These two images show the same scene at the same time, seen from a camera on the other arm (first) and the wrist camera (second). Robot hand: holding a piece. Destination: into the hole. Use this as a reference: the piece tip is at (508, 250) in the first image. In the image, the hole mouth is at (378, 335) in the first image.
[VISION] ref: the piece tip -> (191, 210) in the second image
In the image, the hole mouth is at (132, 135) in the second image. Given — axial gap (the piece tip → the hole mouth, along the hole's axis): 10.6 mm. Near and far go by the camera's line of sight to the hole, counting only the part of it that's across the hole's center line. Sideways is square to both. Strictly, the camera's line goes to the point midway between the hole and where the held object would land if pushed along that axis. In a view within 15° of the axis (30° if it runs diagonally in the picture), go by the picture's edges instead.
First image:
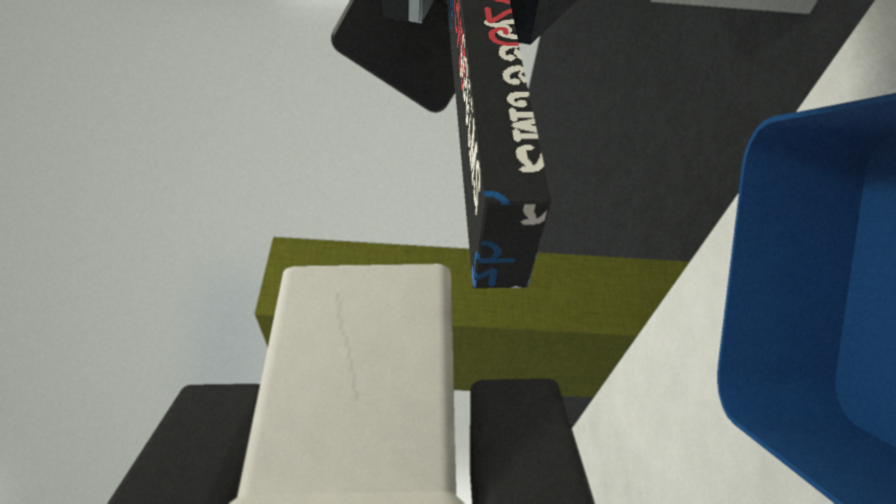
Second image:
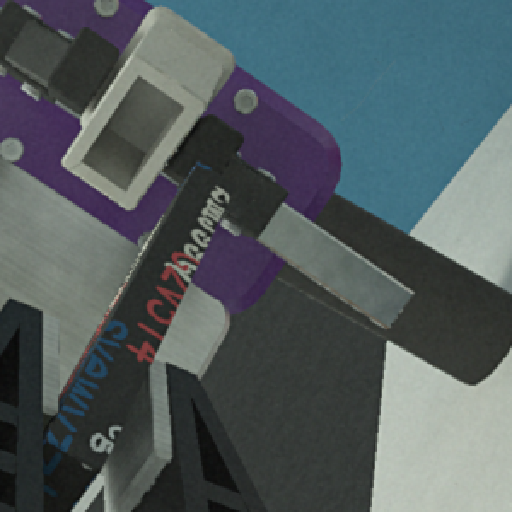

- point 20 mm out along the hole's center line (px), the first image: (388, 193)
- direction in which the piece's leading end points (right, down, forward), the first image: [0.05, 0.80, -0.60]
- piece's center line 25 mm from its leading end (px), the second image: (153, 284)
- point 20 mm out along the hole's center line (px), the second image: (105, 181)
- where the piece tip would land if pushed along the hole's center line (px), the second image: (202, 184)
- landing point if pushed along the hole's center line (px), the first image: (517, 332)

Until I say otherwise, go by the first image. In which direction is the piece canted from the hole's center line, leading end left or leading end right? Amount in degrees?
right, 1.8 deg

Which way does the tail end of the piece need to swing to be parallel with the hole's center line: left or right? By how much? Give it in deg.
right, 1.8 deg

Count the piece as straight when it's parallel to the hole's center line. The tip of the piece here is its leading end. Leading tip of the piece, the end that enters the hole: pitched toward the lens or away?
Away

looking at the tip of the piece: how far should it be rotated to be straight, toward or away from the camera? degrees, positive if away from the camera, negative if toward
-2.8°

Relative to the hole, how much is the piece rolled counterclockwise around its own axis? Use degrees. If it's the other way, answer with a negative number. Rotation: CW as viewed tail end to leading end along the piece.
2.8
